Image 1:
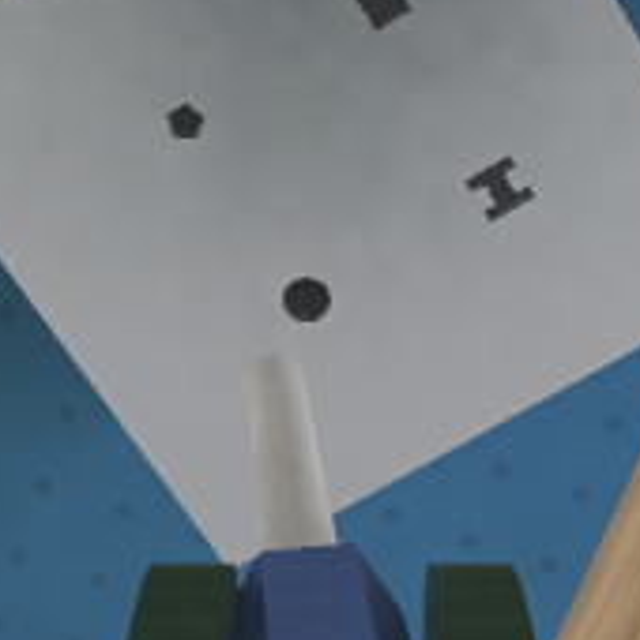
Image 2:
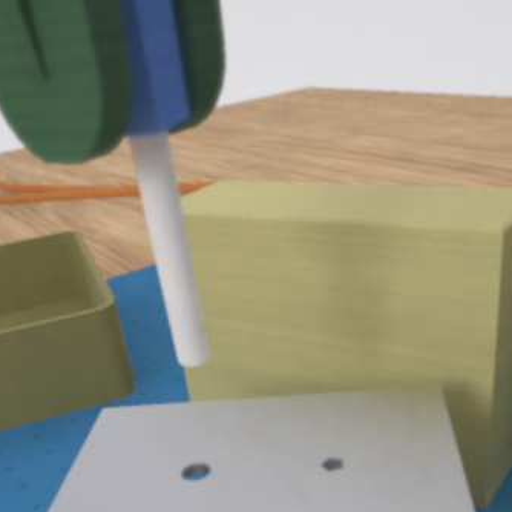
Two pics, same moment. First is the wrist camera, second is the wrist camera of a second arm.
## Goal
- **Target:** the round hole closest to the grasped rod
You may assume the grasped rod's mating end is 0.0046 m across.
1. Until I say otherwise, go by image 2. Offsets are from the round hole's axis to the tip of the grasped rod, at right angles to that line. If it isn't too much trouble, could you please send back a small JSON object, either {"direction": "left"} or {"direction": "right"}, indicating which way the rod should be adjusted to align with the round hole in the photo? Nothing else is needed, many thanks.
{"direction": "left"}
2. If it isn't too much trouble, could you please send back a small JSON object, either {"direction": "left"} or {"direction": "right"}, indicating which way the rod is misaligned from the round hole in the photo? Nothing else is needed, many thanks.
{"direction": "right"}
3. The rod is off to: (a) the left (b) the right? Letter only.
b
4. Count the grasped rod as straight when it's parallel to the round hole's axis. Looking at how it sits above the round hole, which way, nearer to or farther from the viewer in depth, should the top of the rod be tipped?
Away from the viewer
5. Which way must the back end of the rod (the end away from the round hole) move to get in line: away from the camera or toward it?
Away from the camera
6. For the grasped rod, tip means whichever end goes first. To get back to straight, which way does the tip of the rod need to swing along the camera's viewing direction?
Toward the camera
